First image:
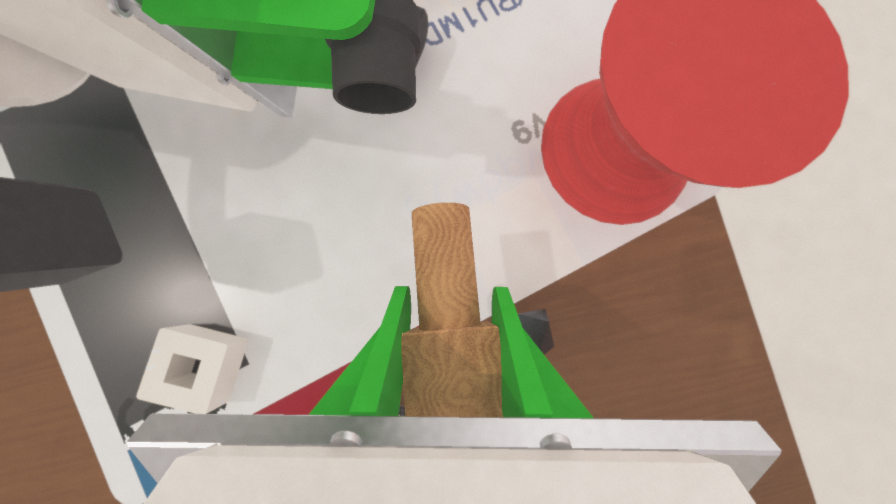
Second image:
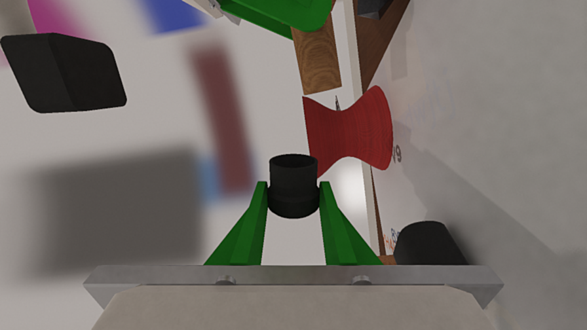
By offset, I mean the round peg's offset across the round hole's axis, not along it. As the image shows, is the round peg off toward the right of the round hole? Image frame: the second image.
Yes
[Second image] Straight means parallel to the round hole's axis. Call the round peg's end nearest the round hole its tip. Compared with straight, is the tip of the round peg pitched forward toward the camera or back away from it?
The tip is pitched forward toward the camera.
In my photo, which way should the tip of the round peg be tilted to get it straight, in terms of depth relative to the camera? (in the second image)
Away from the camera
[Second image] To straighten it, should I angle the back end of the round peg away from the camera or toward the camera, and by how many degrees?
Toward the camera, 3 degrees
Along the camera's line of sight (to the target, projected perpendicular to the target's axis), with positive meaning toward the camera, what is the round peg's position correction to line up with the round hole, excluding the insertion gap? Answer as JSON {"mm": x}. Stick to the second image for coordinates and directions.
{"mm": 17.7}
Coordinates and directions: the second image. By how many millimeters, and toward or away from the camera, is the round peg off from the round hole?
17.7 mm away from the camera.
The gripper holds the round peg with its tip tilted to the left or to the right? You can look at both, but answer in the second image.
The tip is tilted to the right.
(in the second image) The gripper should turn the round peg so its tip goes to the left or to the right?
So the tip goes to the left.
